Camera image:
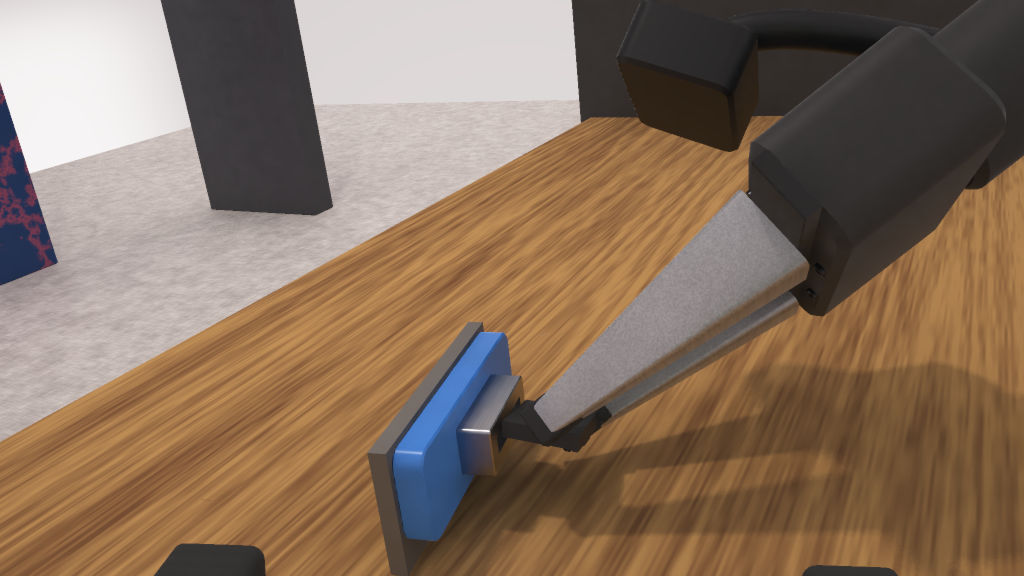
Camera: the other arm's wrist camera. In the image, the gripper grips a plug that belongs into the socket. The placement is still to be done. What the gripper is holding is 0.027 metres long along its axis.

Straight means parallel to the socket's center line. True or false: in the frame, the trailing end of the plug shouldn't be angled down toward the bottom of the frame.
True

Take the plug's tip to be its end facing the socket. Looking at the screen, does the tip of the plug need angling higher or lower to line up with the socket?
Lower

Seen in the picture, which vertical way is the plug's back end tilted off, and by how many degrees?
Down, 7°

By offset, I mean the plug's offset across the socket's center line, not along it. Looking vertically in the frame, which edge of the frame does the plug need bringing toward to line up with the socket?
The bottom edge

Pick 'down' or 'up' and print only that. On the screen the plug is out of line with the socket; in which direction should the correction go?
down

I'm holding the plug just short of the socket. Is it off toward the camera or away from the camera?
It's off away from the camera.

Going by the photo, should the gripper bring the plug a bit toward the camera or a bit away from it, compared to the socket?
A bit toward the camera, 1.9 mm.

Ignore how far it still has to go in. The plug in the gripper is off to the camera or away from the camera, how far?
Away from the camera, 1.9 mm.
